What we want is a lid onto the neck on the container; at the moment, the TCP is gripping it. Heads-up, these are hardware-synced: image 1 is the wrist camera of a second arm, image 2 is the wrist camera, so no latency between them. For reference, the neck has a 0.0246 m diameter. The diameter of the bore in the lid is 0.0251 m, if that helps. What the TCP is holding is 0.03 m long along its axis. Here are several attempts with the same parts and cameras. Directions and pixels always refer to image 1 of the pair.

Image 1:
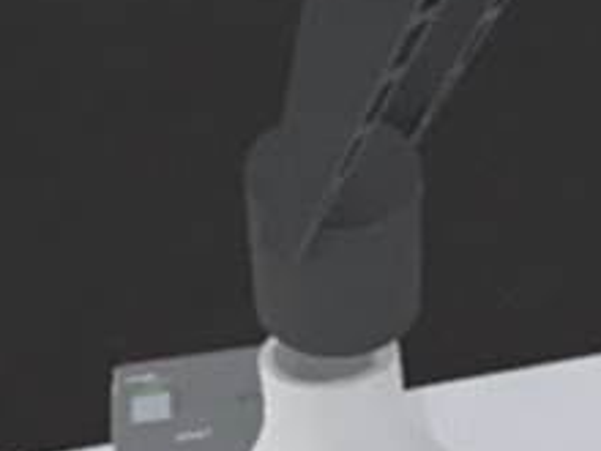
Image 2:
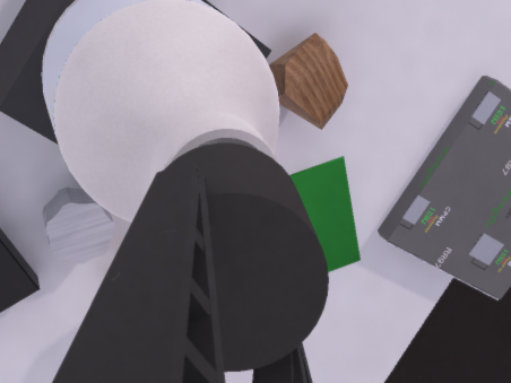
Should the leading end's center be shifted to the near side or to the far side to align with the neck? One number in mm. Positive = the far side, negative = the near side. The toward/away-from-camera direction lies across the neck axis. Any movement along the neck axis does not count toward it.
2

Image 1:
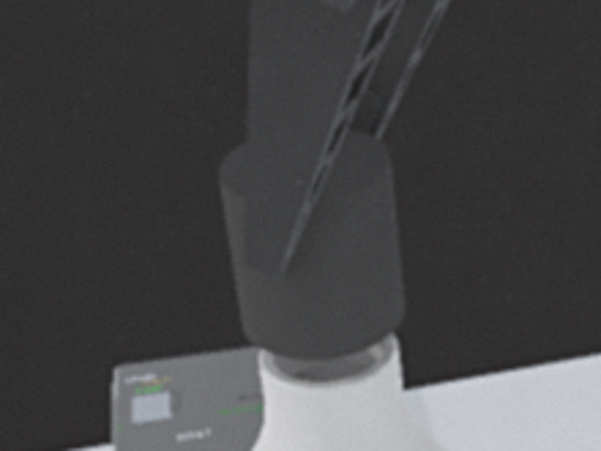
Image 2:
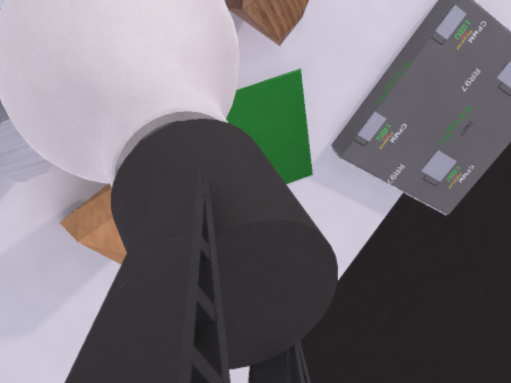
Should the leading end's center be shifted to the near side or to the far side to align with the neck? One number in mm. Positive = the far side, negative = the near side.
0

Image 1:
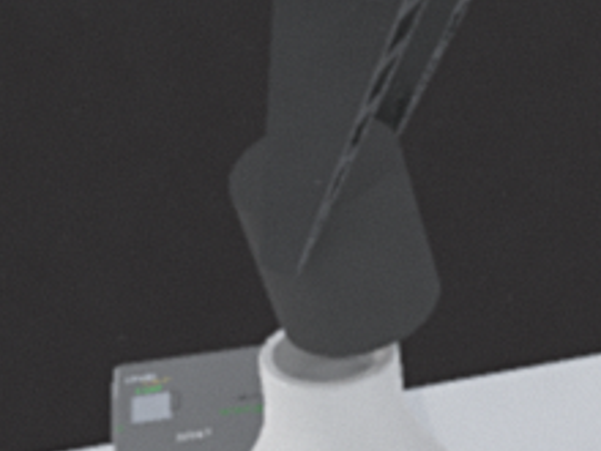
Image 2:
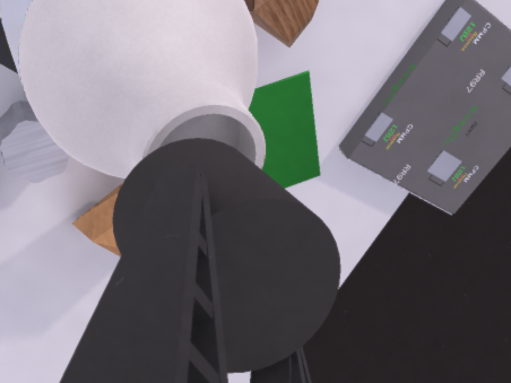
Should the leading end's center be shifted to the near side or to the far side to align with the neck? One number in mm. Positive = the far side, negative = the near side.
3
